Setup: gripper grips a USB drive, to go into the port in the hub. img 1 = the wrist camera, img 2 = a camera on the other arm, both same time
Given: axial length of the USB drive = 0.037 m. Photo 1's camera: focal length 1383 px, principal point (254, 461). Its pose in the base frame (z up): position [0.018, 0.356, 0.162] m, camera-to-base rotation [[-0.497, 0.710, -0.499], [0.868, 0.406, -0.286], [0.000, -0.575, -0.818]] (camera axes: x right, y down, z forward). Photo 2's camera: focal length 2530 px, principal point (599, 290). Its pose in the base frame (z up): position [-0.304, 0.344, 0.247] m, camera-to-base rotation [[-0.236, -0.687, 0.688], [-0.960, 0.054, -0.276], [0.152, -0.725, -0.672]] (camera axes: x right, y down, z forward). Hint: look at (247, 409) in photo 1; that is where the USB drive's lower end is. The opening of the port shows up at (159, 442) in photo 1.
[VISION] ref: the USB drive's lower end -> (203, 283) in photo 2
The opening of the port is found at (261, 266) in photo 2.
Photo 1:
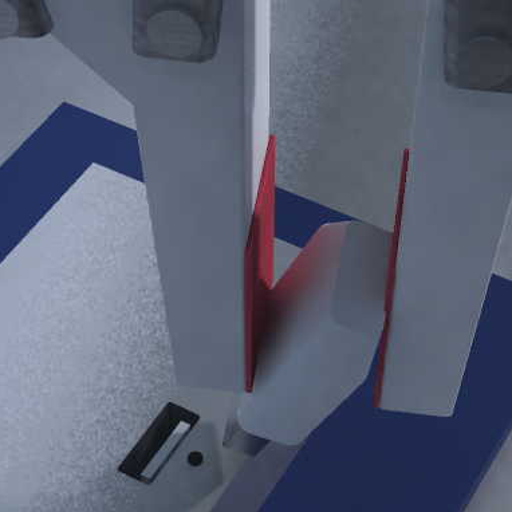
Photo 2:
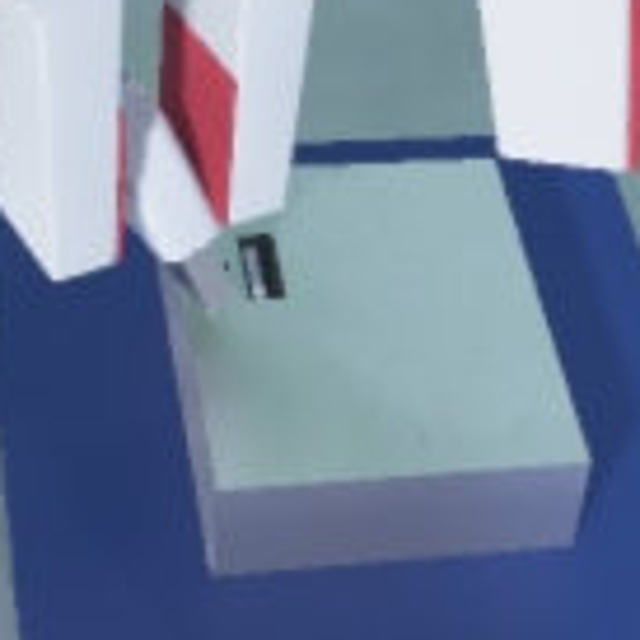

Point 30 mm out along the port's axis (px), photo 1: (143, 280)
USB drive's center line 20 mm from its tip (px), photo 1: (304, 344)
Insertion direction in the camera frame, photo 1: [0.00, 0.58, 0.82]
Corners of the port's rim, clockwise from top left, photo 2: (235, 235), (273, 233), (287, 298), (249, 300)
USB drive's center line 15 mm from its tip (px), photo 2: (158, 200)
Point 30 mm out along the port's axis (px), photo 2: (276, 87)
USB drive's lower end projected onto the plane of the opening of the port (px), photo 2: (202, 308)
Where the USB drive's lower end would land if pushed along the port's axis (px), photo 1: (247, 430)

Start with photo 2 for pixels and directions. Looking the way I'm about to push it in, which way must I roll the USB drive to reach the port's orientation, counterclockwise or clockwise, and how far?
Clockwise, 21°.

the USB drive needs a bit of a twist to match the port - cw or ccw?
cw

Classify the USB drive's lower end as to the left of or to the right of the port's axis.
Left

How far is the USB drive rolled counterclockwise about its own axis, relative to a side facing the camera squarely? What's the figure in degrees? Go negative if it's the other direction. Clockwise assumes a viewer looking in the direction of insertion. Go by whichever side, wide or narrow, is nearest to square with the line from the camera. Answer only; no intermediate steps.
10

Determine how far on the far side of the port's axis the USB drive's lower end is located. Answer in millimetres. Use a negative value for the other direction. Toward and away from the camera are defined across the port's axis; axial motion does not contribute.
-9

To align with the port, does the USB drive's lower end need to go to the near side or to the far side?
Far side

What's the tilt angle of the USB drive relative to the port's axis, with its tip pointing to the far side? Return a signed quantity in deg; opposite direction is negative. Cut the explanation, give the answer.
2

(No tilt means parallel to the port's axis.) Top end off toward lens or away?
toward

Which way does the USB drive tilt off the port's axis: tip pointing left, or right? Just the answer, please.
Right

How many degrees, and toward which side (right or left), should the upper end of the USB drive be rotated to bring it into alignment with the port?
24° to the right

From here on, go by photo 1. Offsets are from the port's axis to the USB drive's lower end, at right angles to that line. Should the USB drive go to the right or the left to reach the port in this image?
The left

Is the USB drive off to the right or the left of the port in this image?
The right
